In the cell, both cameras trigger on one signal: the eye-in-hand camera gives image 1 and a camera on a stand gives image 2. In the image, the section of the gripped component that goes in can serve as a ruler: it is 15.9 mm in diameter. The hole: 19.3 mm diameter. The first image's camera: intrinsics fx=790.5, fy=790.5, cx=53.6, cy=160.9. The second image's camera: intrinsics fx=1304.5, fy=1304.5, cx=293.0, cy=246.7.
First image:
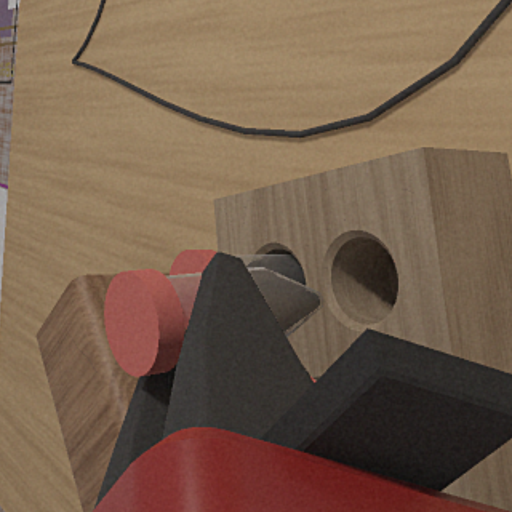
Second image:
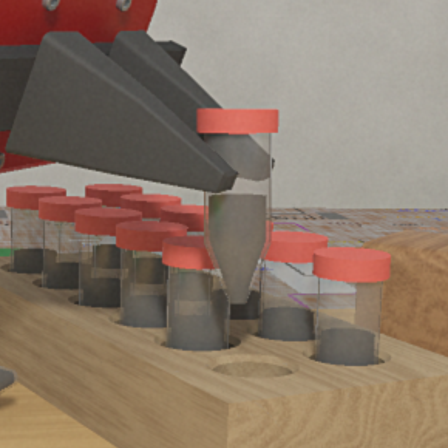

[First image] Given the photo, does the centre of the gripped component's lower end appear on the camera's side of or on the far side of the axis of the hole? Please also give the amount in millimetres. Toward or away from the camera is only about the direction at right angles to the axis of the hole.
camera's side, 3 mm
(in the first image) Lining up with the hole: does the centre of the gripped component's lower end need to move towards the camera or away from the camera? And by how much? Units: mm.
away, 3 mm
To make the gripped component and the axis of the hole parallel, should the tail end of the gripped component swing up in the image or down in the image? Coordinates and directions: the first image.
up
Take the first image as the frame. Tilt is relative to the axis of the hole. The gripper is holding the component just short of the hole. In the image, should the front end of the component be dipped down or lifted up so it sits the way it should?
down
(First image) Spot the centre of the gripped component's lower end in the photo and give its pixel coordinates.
[316, 300]
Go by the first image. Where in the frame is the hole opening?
[358, 280]
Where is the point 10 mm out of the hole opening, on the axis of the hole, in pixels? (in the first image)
[323, 281]
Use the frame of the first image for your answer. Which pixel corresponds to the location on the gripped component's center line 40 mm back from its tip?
[156, 320]
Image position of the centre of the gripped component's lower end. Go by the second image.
[237, 302]
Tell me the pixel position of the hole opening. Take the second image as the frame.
[252, 365]
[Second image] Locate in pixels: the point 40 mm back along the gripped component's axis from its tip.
[237, 133]
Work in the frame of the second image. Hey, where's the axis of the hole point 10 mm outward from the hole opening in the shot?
[254, 324]
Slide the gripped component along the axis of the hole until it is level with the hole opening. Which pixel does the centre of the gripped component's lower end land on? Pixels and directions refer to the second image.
[235, 362]
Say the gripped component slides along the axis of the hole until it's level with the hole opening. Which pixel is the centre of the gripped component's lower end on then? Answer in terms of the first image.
[368, 298]
